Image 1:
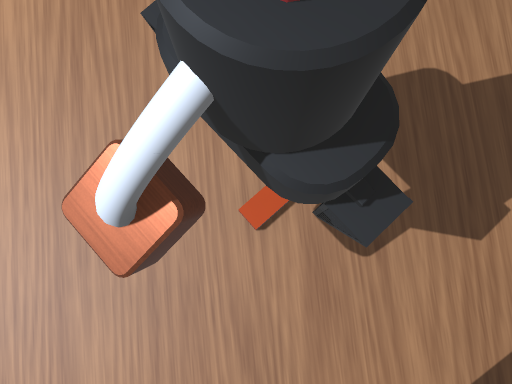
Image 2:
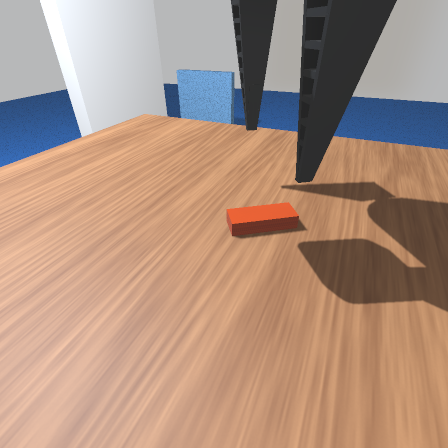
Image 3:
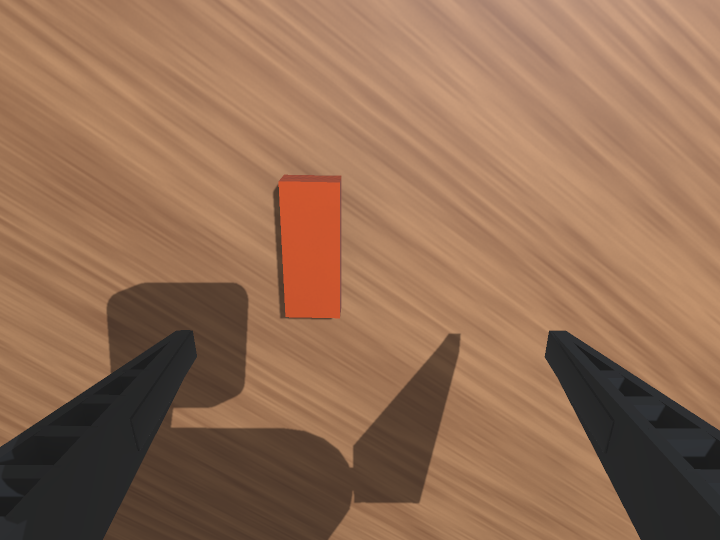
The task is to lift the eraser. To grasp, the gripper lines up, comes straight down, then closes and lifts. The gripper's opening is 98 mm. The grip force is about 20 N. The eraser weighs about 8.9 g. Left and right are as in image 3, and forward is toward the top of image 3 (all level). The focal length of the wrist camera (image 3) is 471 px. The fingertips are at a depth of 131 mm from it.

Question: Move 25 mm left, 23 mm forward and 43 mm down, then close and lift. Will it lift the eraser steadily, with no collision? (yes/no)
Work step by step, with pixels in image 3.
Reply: Open fingertips: (155, 219) and (439, 218)
Their height above the table: 8 mm
Way in: clear.
The fingers overlap it by 3 mm from their tips.
Width at the pads: 20 mm
Once gripped, the pads press on it head-on.
Weight: about 8.9 g
Center of mass: (312, 248), 12 mm horizontally from the middle of where it's gripped
The pads can hold that.
Answer: yes
